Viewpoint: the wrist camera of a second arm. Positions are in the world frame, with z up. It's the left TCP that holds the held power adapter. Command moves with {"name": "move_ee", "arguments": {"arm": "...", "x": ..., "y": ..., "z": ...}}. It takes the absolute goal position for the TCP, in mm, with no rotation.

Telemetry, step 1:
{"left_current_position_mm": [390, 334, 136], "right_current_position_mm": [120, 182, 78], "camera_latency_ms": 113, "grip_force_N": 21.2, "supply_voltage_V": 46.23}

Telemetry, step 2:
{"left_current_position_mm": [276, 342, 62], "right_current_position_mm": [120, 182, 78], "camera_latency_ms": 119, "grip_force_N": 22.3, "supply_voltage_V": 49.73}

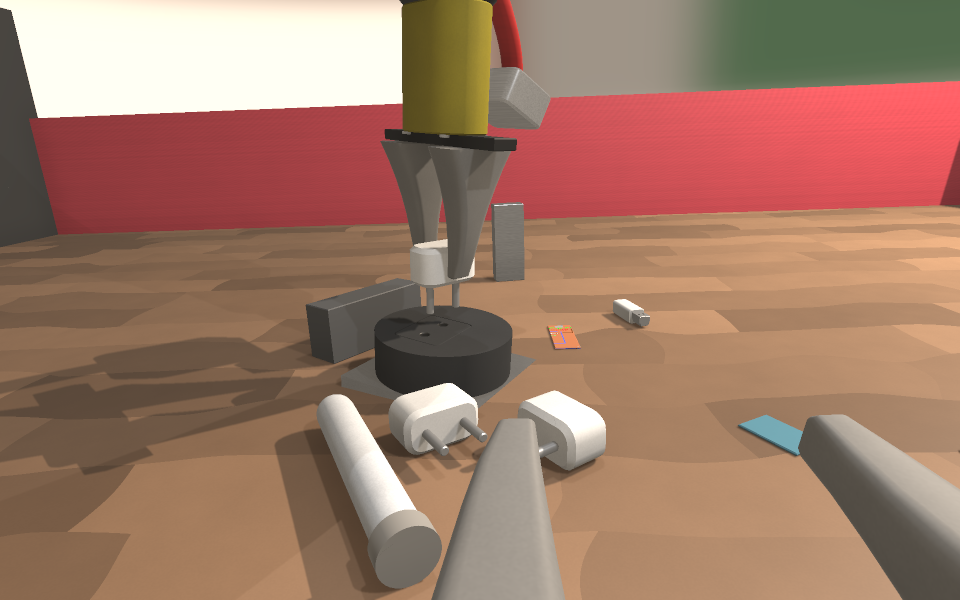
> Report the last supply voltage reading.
49.73 V
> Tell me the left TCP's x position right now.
276
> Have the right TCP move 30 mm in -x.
{"name": "move_ee", "arguments": {"arm": "right", "x": 90, "y": 182, "z": 78}}
